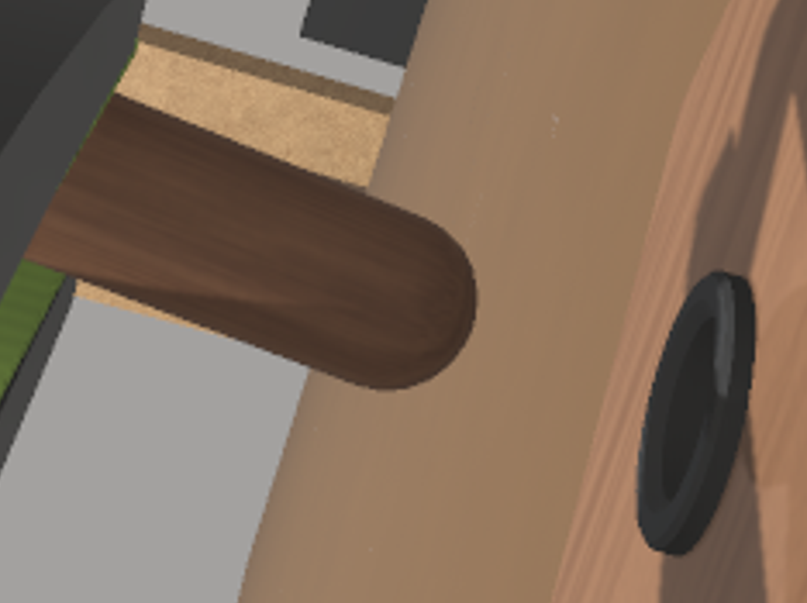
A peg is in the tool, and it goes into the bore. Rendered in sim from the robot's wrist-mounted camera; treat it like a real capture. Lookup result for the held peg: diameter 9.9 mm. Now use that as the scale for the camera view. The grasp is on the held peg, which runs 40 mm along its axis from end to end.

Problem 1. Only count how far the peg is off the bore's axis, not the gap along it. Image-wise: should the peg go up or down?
Down

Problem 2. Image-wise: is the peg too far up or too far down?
Too far up

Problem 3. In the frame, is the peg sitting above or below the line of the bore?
Above

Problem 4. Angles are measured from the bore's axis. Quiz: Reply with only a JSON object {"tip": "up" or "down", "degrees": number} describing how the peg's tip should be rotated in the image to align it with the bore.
{"tip": "up", "degrees": 5}

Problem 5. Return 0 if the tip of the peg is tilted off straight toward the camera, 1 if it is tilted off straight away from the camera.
1

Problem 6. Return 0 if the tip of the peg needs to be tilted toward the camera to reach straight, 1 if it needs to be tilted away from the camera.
0
